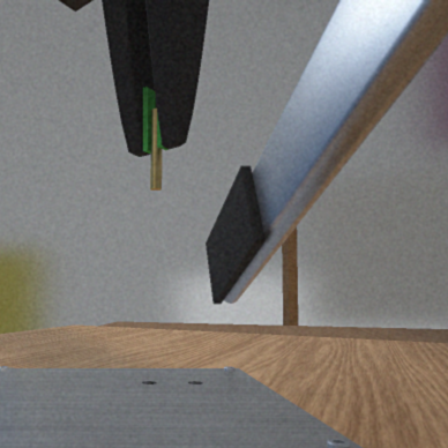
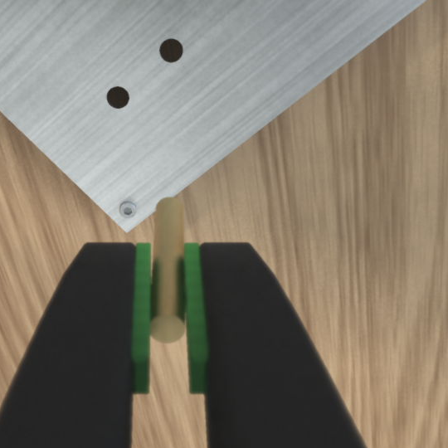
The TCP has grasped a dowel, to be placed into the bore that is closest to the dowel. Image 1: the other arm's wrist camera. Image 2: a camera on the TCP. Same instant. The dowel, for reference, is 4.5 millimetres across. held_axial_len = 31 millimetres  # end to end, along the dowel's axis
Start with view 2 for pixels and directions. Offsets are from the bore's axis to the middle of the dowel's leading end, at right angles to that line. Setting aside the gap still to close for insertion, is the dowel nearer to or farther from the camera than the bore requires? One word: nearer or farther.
farther
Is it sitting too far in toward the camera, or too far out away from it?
Too far out away from it
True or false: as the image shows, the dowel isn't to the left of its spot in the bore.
False
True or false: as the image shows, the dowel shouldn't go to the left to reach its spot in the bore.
True
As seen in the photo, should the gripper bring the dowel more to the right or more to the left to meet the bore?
It should bring it more to the right.
